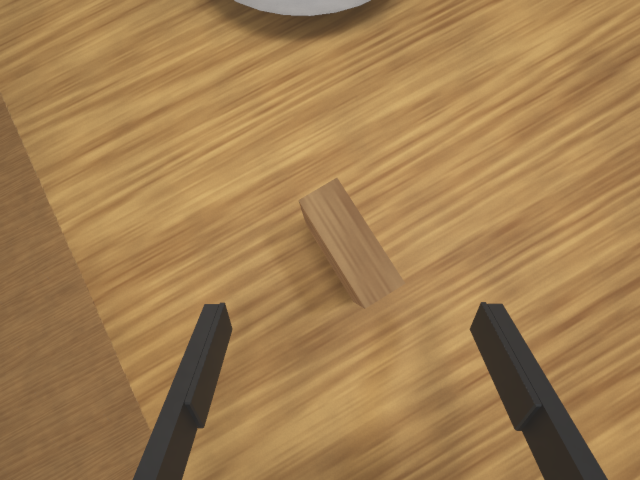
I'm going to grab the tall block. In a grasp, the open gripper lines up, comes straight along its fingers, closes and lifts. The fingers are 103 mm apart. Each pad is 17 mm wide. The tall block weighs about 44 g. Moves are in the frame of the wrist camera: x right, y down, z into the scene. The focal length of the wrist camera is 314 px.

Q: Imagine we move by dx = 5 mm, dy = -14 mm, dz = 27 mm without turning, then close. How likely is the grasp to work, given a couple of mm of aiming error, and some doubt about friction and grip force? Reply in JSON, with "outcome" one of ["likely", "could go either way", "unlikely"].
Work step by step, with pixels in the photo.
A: Open fingertips: [254, 275] and [457, 275]
Their height above the table: 40 mm
Way in: clear.
The fingers overlap it by 26 mm from their tips.
Width at the pads: 28 mm
Once gripped, the pads press on it head-on.
Weight: about 44 g
Center of mass: [346, 249]
The pads can hold that.
Answer: {"outcome": "likely"}

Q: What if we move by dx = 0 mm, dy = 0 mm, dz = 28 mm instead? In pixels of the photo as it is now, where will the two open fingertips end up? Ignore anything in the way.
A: [244, 302] and [447, 302]
